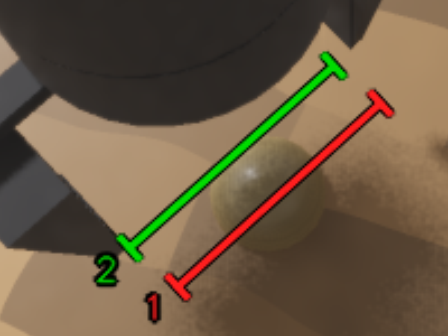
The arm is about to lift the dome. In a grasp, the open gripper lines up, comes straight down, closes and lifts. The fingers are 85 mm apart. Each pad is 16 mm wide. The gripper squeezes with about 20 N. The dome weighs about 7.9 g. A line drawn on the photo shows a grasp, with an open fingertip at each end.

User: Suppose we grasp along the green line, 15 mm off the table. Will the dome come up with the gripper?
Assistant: No.
